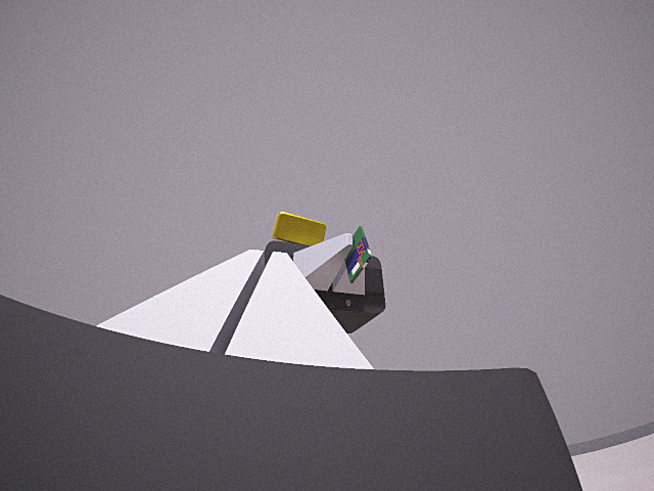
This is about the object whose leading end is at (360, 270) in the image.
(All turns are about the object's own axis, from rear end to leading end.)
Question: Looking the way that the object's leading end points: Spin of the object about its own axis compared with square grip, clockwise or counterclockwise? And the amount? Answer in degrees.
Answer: Counterclockwise, 10 deg
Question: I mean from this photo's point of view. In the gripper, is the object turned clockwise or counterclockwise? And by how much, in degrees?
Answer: Clockwise, 10 deg
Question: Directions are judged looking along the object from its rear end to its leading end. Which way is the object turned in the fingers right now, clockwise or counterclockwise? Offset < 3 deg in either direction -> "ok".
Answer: Counterclockwise
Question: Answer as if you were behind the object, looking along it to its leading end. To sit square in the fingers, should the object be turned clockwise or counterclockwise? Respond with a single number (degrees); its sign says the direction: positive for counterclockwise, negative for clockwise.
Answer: -10
